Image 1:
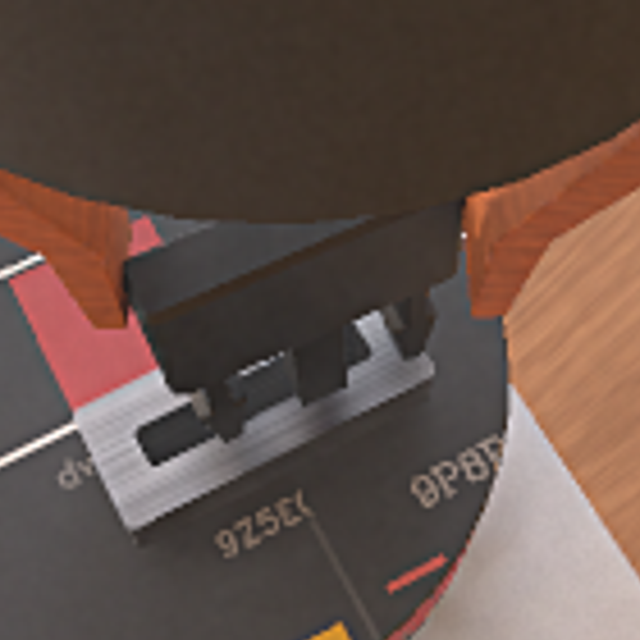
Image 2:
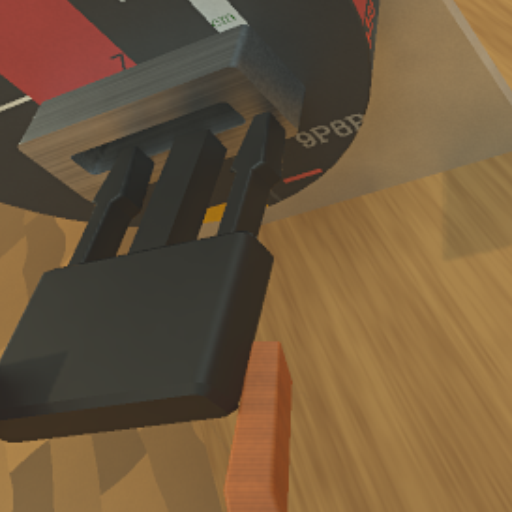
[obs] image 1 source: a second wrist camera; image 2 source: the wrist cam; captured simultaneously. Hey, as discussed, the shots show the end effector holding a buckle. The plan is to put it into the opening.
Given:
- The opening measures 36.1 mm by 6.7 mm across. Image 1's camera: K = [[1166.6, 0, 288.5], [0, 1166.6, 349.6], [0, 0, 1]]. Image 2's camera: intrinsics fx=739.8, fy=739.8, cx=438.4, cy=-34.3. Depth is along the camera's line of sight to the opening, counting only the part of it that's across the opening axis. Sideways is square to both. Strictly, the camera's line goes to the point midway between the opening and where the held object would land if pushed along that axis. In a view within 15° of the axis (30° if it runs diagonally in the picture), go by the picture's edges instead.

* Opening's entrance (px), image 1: (254, 392)
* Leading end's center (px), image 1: (316, 380)
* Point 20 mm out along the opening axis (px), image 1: (246, 335)
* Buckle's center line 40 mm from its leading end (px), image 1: (297, 245)
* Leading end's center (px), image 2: (202, 141)
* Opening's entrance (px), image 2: (155, 140)
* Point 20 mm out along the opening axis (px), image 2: (117, 241)
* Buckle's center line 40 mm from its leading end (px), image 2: (114, 376)
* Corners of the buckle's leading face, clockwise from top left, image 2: (120, 149), (269, 111), (287, 132), (141, 168)
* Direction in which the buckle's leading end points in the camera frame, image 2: [0.05, -0.62, 0.78]
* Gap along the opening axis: 1 mm
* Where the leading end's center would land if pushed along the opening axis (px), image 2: (204, 136)
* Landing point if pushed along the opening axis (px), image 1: (316, 383)
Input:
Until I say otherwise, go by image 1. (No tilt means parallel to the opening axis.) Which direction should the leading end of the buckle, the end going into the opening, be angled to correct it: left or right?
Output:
left
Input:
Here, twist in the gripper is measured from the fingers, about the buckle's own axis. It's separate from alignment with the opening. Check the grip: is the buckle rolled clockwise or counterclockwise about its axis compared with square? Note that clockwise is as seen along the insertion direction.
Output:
Counterclockwise
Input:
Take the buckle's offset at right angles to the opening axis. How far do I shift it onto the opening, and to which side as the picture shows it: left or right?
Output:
9 mm to the left
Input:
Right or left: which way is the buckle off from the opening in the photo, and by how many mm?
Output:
Right, 9 mm
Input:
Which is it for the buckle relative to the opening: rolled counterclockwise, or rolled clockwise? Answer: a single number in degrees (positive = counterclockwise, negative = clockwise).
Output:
-4
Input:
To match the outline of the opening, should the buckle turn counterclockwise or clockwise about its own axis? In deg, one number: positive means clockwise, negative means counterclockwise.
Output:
-4
